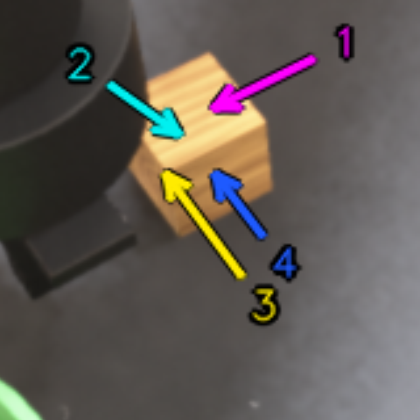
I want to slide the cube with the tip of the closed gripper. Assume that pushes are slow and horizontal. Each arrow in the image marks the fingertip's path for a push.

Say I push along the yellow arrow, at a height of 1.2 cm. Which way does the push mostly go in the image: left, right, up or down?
up

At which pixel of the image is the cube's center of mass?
[194, 145]

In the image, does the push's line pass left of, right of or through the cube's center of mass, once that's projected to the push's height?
Left of it

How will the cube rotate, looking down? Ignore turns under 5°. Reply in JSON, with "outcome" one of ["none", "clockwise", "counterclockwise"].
{"outcome": "clockwise"}
